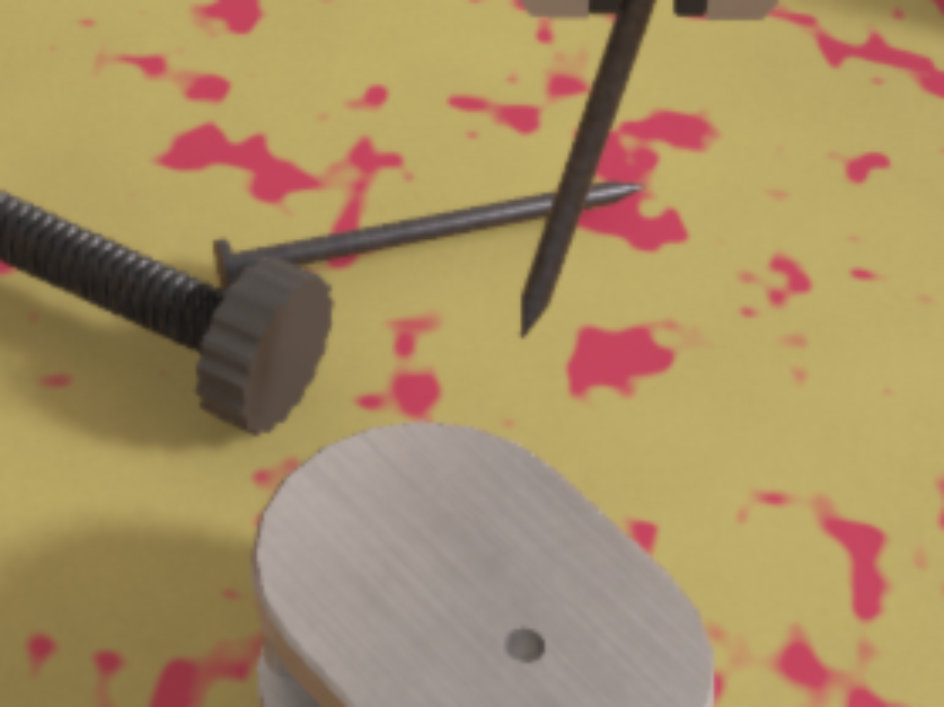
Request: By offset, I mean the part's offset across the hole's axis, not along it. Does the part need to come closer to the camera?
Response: Yes.
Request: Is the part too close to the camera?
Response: No.
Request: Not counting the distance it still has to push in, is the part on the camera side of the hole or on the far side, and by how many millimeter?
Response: On the far side, 27.6 mm.
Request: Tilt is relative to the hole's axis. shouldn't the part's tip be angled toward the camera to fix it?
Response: no
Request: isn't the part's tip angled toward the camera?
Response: yes
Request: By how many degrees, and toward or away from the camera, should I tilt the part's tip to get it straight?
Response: 14 degrees, away from the camera.
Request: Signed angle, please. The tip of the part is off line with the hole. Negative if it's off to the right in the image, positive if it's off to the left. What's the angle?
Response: 10°
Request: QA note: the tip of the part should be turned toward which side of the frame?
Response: Right
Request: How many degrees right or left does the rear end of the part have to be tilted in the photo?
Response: 10° left.
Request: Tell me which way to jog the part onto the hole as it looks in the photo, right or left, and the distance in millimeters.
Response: Right, 3.0 millimeters
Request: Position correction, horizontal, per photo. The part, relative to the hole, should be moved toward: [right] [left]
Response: Right
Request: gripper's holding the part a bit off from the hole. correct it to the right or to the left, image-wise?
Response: to the right
